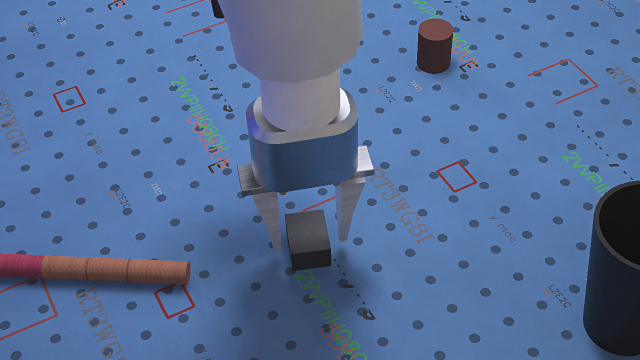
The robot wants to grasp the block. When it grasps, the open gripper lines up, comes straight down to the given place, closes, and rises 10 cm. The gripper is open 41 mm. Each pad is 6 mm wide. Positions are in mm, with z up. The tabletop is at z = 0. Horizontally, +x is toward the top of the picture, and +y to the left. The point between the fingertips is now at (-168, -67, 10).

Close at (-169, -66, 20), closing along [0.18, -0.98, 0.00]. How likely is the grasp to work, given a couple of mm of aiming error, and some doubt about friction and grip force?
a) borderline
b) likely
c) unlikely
a
